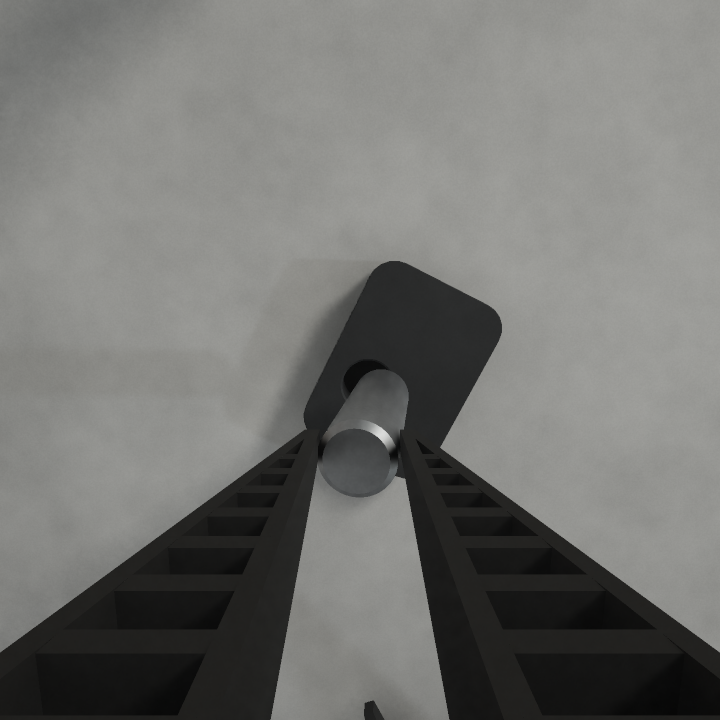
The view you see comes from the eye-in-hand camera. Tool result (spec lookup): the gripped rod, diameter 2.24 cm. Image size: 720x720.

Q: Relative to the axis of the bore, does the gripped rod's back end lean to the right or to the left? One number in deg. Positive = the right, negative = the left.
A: -7.9

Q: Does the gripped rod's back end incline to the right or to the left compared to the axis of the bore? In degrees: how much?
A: 7.9° left

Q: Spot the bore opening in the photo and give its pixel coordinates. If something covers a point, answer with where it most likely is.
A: (367, 385)

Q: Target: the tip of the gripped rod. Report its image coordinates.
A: (381, 394)

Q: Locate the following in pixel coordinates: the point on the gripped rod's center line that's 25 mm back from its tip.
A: (375, 410)

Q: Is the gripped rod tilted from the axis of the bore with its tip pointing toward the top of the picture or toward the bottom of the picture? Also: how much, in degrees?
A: 0.1° up

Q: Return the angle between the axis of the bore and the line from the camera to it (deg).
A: 12.8

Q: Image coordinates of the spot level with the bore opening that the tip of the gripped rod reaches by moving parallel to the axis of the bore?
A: (380, 385)

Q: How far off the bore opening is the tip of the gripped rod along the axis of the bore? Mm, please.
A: Unclear when looking along the axis: probably 7 to 30 mm. A side view would help.

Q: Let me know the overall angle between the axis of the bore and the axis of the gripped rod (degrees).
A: 7.9
